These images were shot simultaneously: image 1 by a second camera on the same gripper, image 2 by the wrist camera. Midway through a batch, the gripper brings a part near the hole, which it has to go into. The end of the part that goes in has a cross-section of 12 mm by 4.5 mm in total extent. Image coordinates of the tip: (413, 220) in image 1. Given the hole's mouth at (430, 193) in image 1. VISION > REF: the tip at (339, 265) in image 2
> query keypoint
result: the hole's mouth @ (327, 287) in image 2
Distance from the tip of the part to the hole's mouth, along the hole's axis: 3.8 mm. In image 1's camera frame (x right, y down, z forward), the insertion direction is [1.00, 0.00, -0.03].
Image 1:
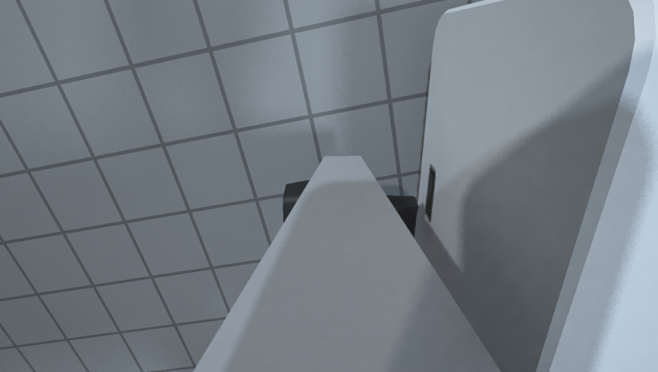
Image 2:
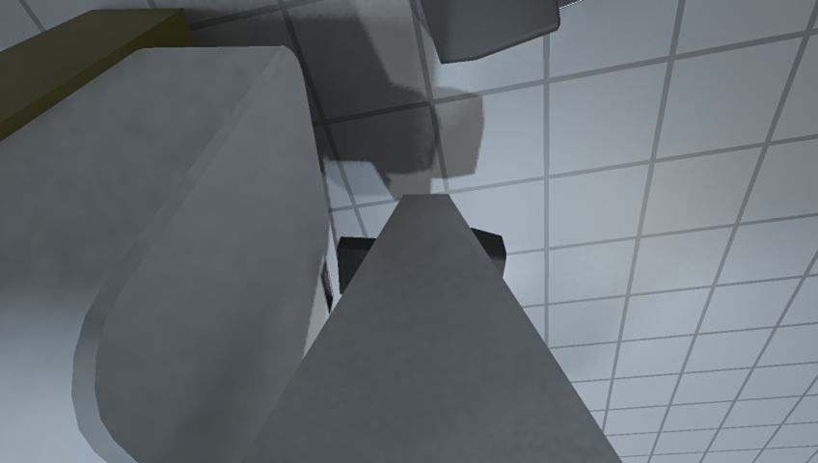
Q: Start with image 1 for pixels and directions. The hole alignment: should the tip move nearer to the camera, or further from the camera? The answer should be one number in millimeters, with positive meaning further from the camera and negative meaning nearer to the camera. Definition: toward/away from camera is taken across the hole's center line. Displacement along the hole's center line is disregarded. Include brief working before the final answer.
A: Image 1: tip at (413, 220), hole at (430, 193)
Image 2: tip at (339, 265), hole at (327, 287)
Let g be the gap along the axis, d the offset away from image 1's camera, and s the offset downward in image 1
s ≈ 6.8 mm
In image 1 it looks 4.3 mm out along the axis: 0.97 g + 0.25 d - 0.01 s = 4.3
In image 2 it looks -4.5 mm across the axis (down is positive): -0.97 d - 0.26 s = -4.5
Solving: g = 3.8 mm, d = 2.8 mm
=> -2.8
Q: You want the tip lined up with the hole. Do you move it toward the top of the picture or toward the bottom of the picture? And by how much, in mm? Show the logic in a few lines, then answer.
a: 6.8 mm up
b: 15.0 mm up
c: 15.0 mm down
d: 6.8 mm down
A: Tip at (413, 220), hole at (430, 193)
Gap along the axis ≈ 3.8 mm
Pushed straight in, it lands at (427, 220)
Its miss has a component of 26.8 px toward the bottom of the picture
Scale that way ≈ 3.95 px/mm
Offset = 26.8 / 3.95 = 6.8 mm
=> a
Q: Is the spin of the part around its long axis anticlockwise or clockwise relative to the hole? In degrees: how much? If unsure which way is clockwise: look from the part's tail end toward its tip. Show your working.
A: Across its tip, its midline runs from (409, 238) to (417, 200)
Matched to the hole, that would run from (410, 240) to (416, 199)
So it's rolled about 9° clockwise
=> 9° clockwise
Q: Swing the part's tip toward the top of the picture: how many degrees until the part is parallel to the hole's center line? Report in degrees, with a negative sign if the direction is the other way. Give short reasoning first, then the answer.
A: Tip at (413, 220)
30 mm back along its center line: (296, 215)
If it were straight, that would be at (296, 219)
The difference has a component of 5.0 px toward the top of the picture
At about 3.88 px/mm, that's 5.0 / 3.88 = 1.3 mm
Its tail end leans asin(1.3 / 30) = 2° that way, so its tip points toward the bottom of the picture
=> 2
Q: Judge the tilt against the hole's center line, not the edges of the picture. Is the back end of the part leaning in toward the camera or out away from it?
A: toward
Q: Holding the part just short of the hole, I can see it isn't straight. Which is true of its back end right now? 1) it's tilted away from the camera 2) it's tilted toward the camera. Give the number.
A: 2
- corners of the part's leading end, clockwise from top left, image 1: (415, 195), (418, 206), (410, 243), (408, 232)
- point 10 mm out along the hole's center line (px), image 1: (390, 193)
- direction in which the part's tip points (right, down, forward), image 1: [1.00, 0.04, 0.00]
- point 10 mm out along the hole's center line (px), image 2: (372, 288)
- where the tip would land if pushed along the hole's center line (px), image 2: (321, 265)
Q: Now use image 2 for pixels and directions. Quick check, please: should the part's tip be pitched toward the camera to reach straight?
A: No
